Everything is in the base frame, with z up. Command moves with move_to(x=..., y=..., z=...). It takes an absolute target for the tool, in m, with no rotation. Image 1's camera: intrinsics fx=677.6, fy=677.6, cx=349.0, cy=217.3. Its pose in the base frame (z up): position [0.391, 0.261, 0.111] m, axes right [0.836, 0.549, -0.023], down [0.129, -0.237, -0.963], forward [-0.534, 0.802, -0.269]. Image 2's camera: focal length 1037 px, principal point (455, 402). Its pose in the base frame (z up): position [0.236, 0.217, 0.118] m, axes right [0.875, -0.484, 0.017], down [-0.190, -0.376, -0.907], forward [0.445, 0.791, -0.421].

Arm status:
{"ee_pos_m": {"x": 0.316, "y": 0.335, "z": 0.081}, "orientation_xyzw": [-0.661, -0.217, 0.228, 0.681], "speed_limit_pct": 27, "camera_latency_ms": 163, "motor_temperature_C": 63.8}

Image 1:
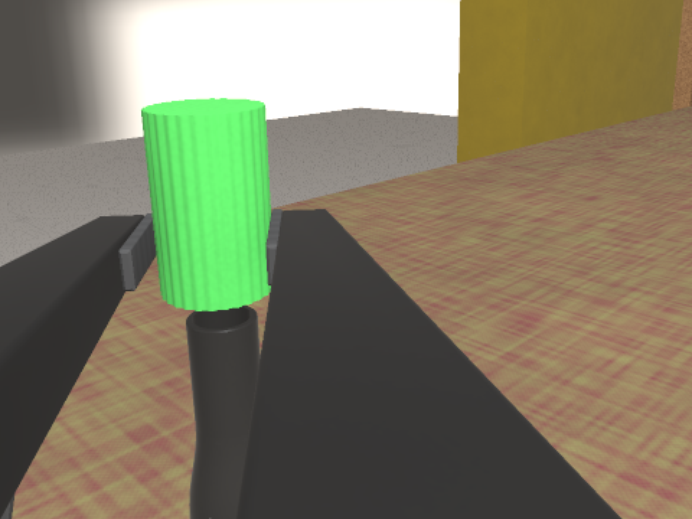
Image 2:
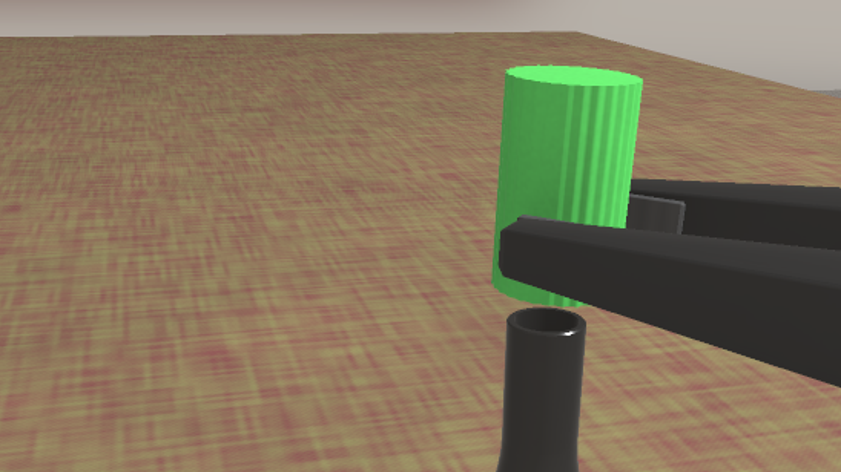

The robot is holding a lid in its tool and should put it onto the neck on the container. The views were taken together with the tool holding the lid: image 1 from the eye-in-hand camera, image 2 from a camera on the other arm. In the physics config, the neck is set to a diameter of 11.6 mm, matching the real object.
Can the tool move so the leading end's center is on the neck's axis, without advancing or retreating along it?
move_to(x=0.316, y=0.336, z=0.081)
